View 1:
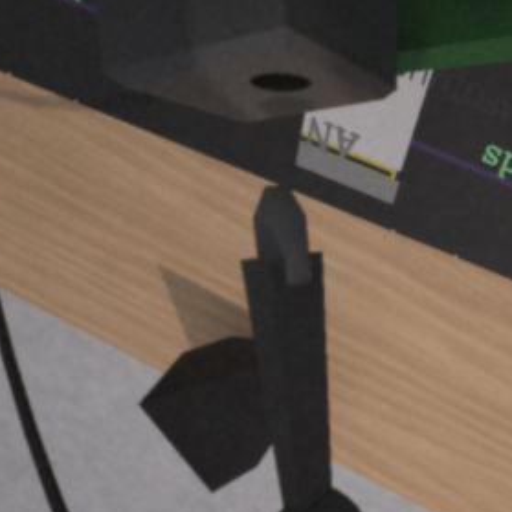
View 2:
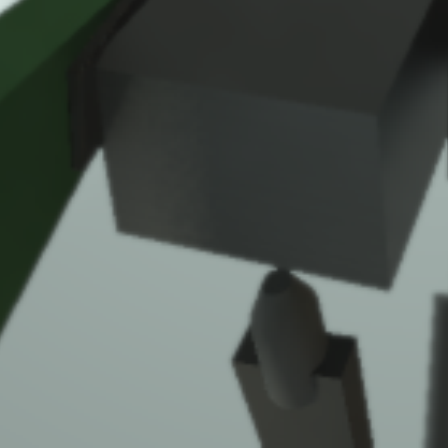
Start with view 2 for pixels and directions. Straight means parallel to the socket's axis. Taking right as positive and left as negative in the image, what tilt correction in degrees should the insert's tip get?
6°
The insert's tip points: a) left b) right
a
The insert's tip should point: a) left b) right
b
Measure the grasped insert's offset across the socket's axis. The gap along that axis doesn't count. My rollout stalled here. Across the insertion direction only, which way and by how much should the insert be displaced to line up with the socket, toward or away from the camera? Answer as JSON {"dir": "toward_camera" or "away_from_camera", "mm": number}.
{"dir": "toward_camera", "mm": 1}
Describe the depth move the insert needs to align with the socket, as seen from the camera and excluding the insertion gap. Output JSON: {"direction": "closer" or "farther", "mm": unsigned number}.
{"direction": "closer", "mm": 1}
